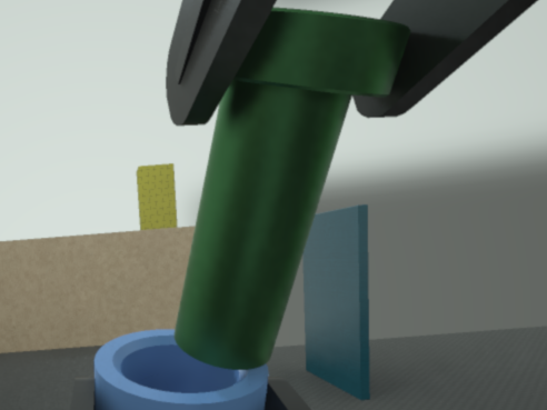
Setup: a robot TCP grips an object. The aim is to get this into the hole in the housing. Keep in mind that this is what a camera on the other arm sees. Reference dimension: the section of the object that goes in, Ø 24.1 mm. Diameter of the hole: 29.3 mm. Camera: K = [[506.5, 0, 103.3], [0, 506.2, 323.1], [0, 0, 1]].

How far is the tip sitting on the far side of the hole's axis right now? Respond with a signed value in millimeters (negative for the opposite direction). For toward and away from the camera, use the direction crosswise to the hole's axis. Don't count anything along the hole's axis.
4
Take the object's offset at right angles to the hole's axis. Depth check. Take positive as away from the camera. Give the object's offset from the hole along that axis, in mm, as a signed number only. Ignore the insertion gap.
+4
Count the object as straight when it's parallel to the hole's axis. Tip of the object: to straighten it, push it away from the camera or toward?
Toward
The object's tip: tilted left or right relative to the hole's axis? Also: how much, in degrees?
left, 7°
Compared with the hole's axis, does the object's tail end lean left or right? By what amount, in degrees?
right, 7°
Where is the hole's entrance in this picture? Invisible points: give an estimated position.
(179, 360)
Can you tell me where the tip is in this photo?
(222, 342)
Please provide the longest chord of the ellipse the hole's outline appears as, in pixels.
119 px
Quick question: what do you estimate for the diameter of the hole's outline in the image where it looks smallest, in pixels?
50 px
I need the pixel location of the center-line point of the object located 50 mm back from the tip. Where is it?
(275, 130)
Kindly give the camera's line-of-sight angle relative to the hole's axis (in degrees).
65°
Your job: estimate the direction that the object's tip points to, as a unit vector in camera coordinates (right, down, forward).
[-0.10, 0.87, 0.48]
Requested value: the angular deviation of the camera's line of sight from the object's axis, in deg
62°
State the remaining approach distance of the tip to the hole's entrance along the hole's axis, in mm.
4 mm
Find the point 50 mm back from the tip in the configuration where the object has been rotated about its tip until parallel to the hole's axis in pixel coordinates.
(241, 127)
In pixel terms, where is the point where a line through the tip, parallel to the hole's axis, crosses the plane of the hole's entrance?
(220, 357)
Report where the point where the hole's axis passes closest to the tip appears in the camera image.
(180, 345)
